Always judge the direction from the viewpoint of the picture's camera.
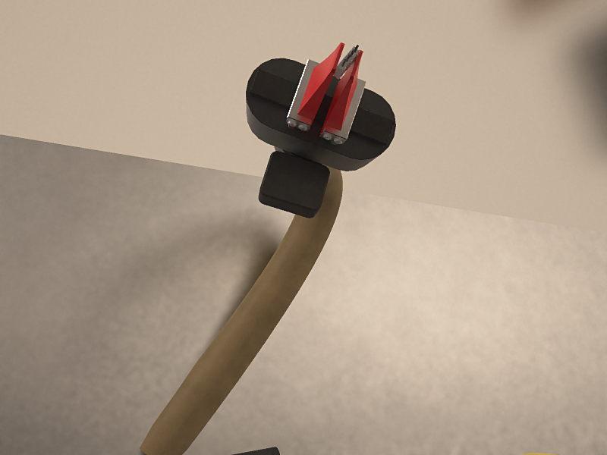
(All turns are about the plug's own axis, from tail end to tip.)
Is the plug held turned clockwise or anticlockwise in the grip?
Clockwise
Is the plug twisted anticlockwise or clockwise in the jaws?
Clockwise
